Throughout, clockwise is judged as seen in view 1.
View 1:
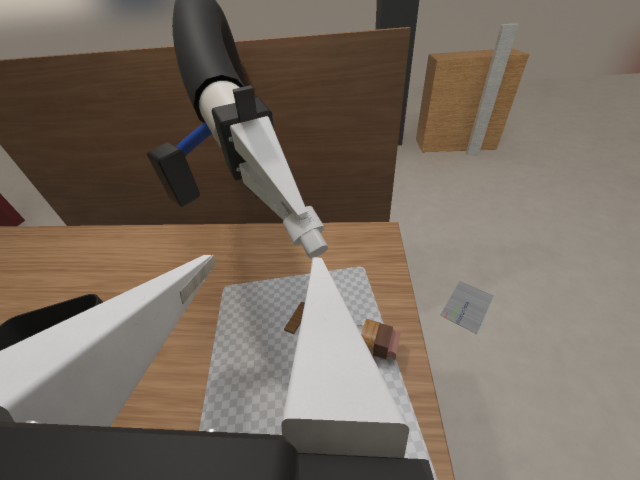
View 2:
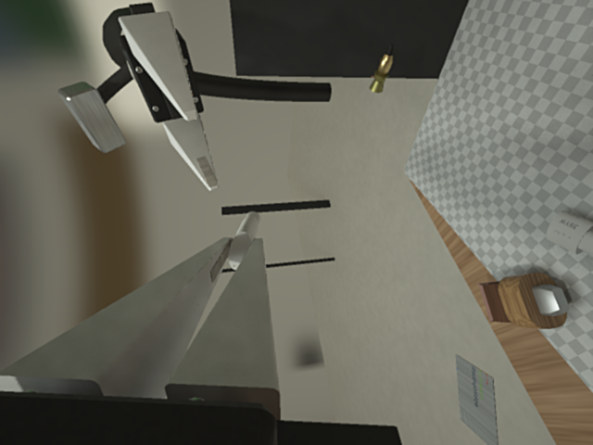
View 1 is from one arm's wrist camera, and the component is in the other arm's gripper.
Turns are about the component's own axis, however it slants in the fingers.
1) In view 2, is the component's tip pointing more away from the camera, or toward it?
away
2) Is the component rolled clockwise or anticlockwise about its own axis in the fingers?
anticlockwise
